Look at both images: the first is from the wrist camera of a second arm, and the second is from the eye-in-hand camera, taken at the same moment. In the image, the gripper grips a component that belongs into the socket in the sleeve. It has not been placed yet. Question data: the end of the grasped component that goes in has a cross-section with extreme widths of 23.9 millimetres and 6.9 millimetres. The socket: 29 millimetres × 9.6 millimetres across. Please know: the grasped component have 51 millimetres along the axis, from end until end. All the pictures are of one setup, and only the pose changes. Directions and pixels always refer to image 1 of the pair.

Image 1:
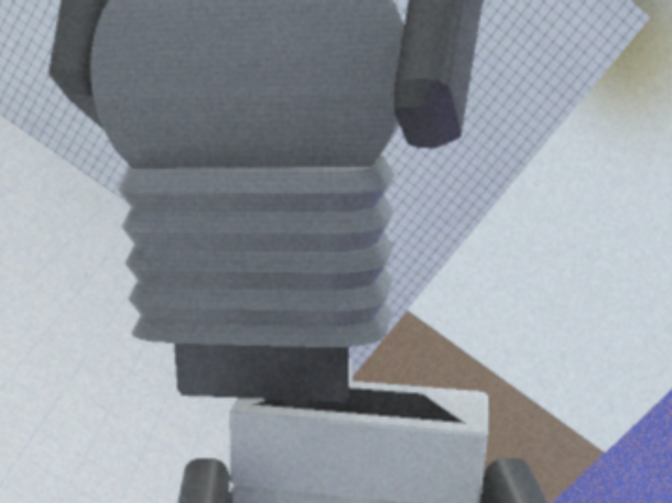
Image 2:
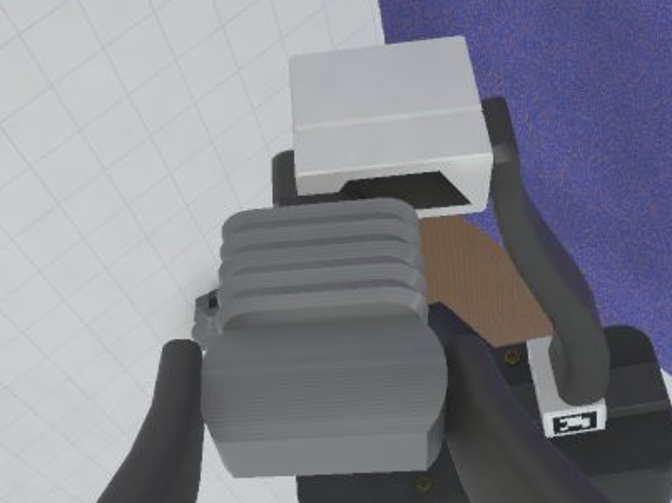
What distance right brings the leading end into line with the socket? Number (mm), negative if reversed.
13.2
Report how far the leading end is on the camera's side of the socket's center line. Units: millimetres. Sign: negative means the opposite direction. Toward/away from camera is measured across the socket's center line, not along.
-1.5
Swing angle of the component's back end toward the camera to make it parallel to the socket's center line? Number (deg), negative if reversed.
2
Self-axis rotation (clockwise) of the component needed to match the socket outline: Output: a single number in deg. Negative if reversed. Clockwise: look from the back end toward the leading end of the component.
1

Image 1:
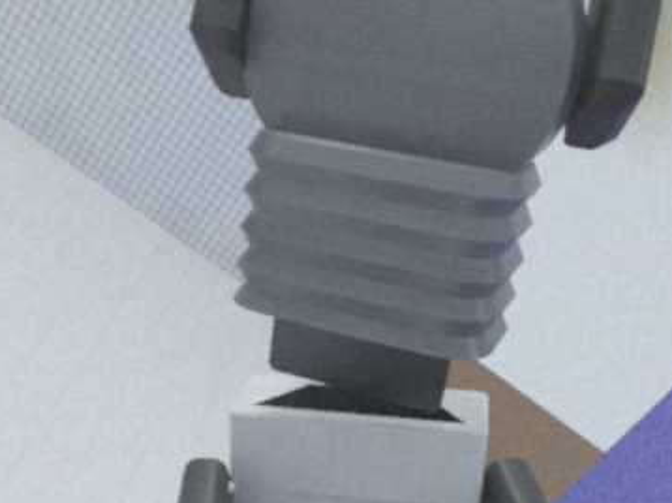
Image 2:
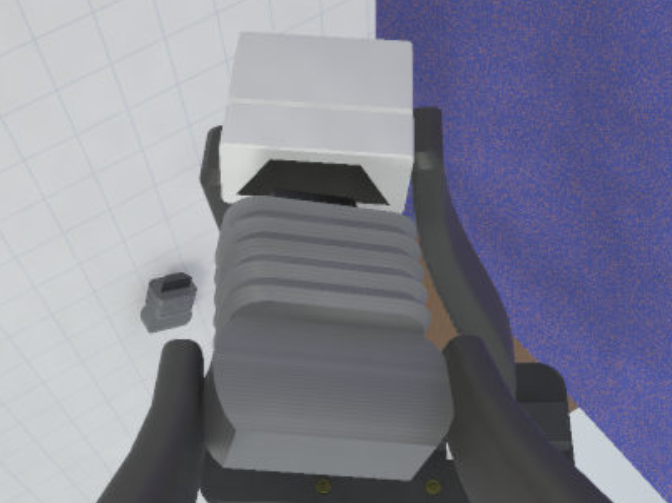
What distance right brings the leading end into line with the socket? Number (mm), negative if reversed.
0.4
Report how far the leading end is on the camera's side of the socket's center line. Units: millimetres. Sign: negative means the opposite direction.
2.6
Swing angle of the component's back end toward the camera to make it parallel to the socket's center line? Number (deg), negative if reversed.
0
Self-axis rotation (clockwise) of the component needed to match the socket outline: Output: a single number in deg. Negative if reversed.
-11

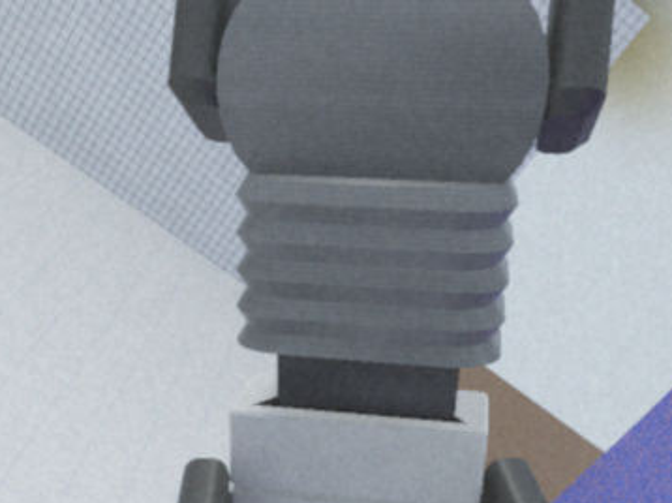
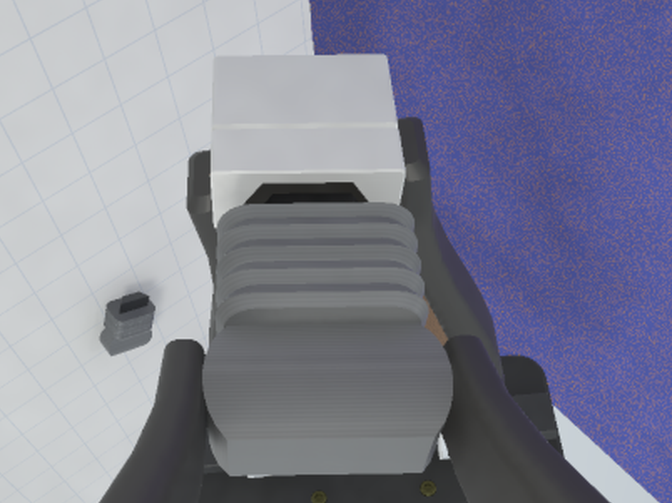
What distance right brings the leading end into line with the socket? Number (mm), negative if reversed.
-0.8
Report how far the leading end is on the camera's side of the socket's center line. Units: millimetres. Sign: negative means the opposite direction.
1.0
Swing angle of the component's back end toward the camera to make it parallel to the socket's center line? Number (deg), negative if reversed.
0
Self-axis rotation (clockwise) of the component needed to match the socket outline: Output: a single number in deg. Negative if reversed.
0

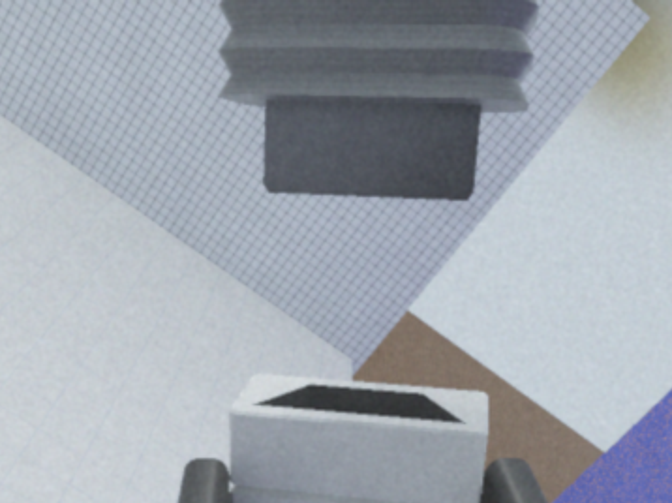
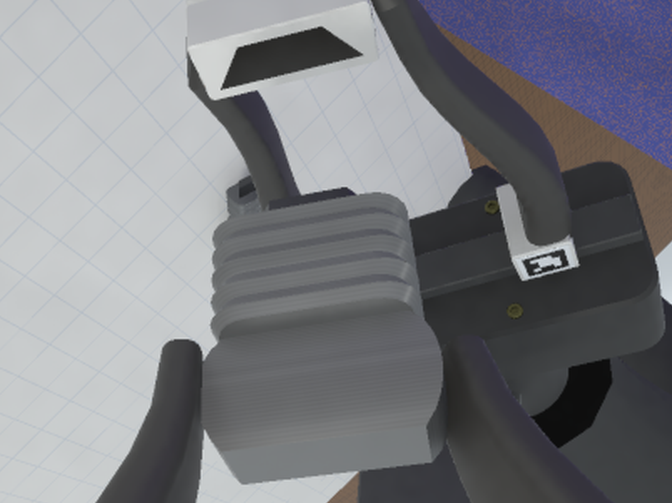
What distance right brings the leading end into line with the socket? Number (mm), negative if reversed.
0.2
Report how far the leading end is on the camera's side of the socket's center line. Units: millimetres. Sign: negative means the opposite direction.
8.5
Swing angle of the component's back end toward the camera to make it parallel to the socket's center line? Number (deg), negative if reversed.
9
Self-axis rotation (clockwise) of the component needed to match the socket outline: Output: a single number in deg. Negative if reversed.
-2

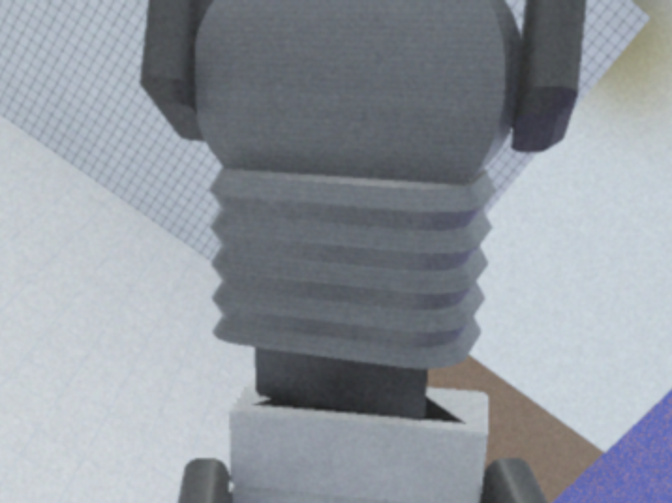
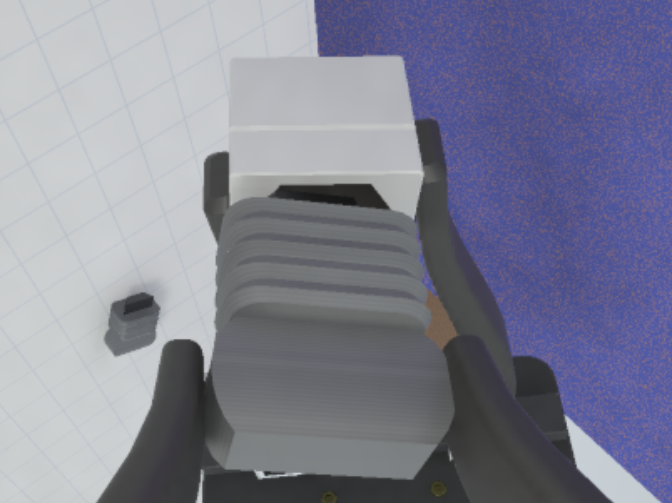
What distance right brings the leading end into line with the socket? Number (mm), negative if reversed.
2.3
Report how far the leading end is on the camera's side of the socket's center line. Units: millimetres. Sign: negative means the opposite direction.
0.2
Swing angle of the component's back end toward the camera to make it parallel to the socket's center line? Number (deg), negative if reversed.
0
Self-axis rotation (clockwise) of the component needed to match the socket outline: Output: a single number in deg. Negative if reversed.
-9
